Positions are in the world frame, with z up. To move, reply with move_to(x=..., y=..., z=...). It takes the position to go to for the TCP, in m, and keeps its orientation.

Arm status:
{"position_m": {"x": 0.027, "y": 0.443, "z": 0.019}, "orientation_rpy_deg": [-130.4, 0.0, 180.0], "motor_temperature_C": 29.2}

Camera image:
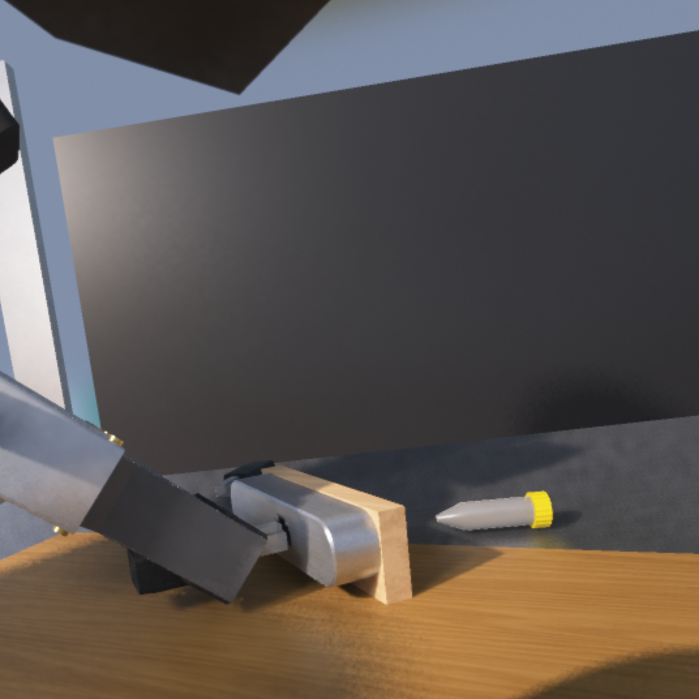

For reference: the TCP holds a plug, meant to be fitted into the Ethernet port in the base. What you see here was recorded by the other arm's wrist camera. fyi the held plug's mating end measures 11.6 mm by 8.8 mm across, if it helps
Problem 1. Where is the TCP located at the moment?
{"x": 0.027, "y": 0.443, "z": 0.019}
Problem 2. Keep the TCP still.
move_to(x=0.027, y=0.443, z=0.019)
